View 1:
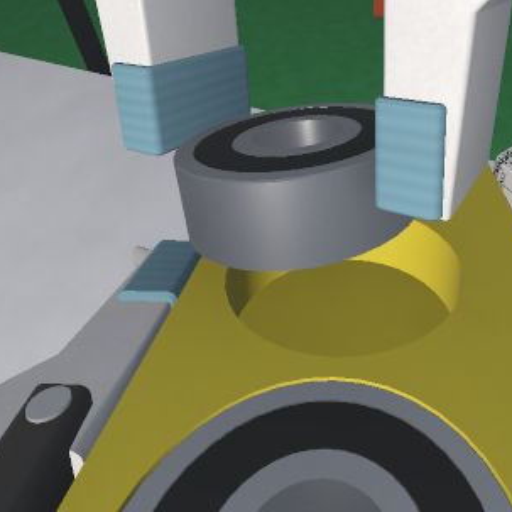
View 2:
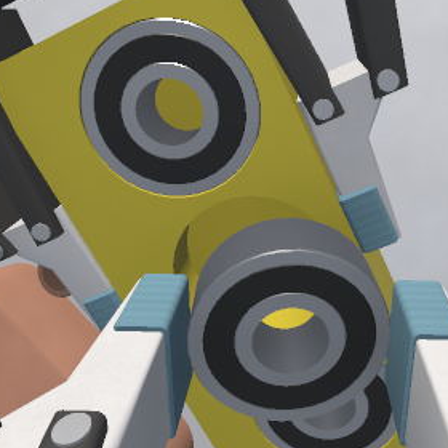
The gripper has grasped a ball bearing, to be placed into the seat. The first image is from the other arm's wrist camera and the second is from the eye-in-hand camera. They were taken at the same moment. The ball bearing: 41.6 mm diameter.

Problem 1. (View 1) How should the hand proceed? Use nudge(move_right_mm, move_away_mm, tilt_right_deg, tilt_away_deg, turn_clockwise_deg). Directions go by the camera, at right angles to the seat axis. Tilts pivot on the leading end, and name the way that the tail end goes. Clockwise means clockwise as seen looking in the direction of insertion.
nudge(6.8, -4.6, 6, -4, 0)
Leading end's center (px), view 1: x=307, y=205
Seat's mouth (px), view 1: x=345, y=264
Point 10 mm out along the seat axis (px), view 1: x=345, y=216
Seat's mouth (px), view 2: x=255, y=273
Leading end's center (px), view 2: x=285, y=299
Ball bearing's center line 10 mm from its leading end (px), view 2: x=289, y=328
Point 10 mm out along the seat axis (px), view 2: x=250, y=297
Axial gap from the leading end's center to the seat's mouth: 10 mm
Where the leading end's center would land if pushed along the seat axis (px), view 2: x=287, y=276
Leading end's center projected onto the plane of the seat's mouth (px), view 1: x=308, y=251
